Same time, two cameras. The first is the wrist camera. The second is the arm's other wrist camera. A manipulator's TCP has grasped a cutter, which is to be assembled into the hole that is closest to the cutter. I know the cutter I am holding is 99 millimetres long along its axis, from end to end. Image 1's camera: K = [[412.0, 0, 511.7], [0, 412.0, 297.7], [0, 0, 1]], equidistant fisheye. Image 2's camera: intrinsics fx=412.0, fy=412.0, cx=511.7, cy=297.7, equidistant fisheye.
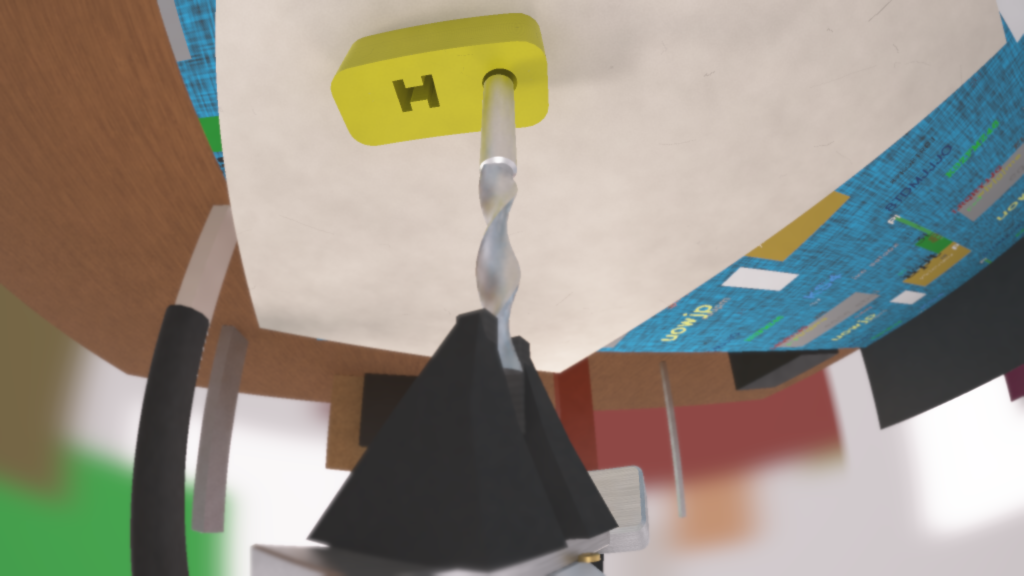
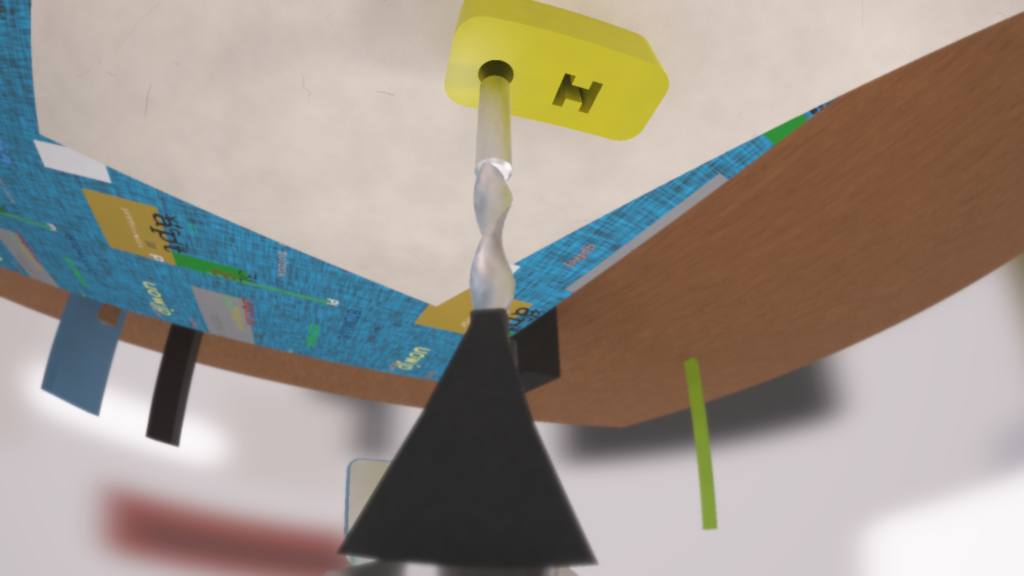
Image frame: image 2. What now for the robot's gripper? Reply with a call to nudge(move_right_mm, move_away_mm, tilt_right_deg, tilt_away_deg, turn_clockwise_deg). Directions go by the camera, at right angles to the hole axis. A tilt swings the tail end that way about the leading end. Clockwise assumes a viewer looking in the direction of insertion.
nudge(0.2, -2.0, -1, 0, 0)
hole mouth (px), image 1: (499, 83)
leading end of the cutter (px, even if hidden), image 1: (498, 85)
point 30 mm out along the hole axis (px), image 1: (500, 133)
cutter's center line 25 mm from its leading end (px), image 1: (498, 128)
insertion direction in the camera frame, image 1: [-0.03, -0.88, 0.48]
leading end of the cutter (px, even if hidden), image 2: (494, 86)
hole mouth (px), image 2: (495, 74)
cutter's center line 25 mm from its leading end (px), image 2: (494, 129)
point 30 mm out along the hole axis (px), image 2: (493, 124)
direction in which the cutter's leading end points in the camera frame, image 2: [-0.02, -0.88, 0.47]
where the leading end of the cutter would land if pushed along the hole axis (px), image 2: (495, 79)
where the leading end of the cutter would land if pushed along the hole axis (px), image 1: (498, 78)
